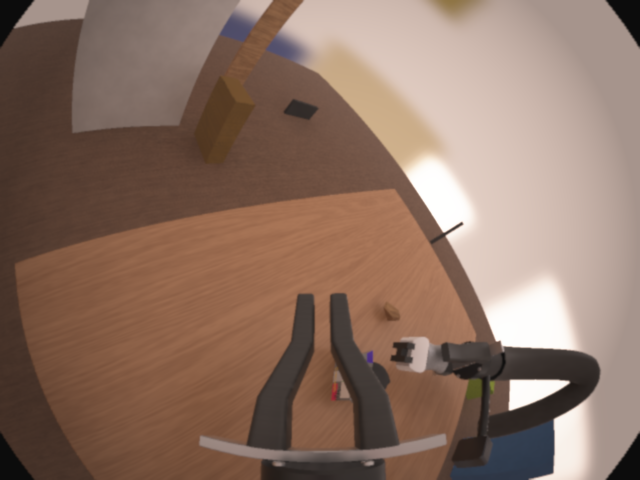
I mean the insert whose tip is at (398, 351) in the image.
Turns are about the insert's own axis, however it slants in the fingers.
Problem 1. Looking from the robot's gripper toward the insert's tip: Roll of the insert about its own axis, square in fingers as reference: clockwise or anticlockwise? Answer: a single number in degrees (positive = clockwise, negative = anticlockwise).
-18.2
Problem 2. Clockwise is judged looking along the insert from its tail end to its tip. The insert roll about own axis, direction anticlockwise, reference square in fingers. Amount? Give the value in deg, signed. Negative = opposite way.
18.2
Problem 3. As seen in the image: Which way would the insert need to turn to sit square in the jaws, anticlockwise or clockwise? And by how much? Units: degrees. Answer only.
18.2° anticlockwise
